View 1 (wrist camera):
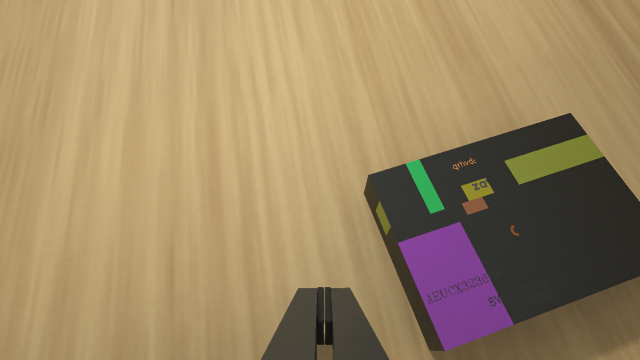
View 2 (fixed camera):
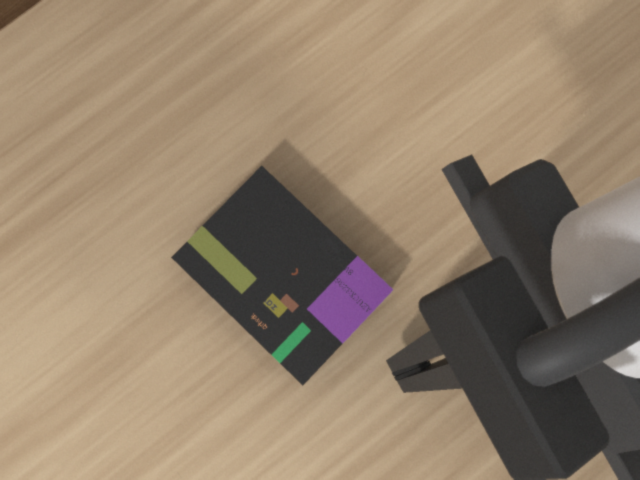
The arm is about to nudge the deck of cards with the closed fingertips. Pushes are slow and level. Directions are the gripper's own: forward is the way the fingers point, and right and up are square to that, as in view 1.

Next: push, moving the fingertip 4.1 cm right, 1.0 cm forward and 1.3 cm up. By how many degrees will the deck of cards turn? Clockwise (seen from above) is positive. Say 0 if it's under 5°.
0

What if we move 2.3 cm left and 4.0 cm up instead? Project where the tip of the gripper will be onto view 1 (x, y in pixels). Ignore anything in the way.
(248, 181)
